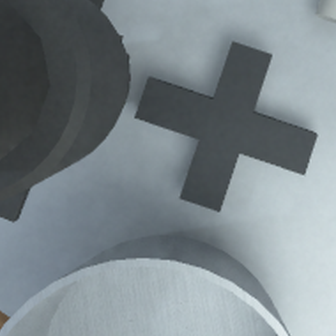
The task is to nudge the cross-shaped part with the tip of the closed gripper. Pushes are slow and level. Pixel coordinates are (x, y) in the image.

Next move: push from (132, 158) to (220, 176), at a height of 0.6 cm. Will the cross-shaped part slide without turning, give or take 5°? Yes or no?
No
